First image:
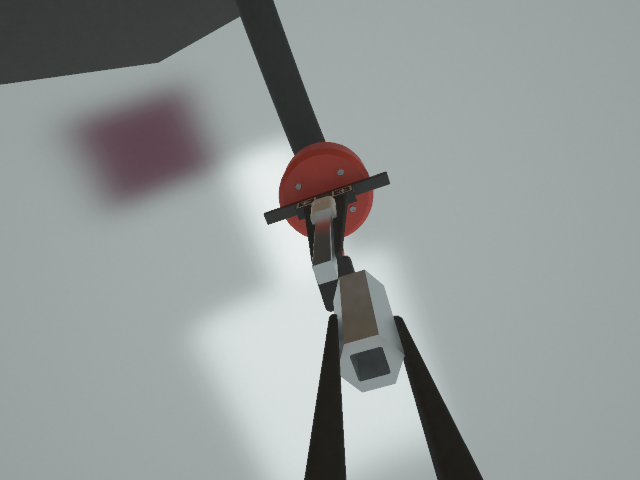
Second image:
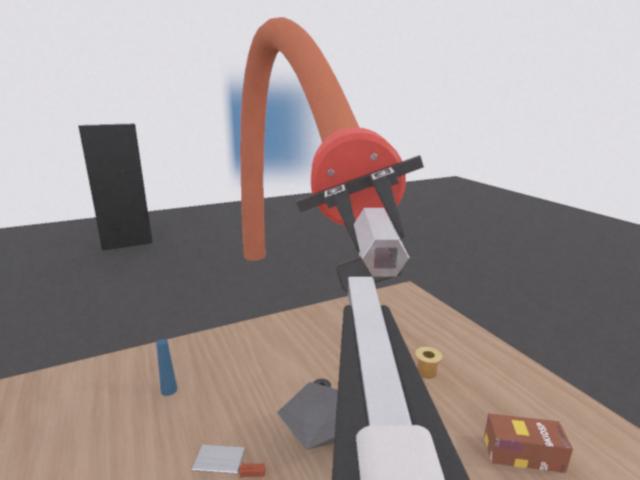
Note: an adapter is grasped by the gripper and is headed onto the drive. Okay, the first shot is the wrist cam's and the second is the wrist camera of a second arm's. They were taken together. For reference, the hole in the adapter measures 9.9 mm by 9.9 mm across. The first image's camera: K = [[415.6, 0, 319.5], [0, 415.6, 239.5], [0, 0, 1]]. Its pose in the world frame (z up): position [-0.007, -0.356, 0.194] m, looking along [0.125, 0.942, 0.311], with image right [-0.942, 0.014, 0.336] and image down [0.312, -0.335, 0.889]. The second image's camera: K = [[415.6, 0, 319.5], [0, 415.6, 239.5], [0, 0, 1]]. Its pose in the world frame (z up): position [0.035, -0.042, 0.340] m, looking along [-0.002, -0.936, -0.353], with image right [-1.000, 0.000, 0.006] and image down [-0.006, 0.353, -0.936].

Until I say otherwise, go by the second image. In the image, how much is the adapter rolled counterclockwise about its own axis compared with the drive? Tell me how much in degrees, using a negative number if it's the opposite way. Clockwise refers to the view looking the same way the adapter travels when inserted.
-1

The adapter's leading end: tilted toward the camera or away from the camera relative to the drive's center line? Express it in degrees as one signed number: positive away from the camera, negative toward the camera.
0

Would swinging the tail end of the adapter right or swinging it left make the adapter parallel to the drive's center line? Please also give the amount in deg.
0°
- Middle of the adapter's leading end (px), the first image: (358, 292)
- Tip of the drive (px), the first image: (325, 272)
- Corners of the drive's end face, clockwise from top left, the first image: (311, 266), (331, 260), (338, 278), (318, 284)
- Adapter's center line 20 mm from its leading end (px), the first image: (362, 319)
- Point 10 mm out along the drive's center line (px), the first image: (325, 282)
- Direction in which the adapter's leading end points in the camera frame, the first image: [0.01, -0.34, 0.94]
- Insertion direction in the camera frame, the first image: [0.01, -0.34, 0.94]
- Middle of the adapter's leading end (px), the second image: (385, 258)
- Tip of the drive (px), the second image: (360, 288)
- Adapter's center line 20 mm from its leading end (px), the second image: (379, 241)
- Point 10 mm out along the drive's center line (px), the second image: (358, 276)
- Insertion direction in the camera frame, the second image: [0.00, 0.36, -0.93]
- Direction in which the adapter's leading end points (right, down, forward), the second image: [0.00, 0.36, -0.93]
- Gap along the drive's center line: 22.9 mm
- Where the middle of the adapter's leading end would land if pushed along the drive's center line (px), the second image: (394, 282)
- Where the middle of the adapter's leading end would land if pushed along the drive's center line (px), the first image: (354, 268)
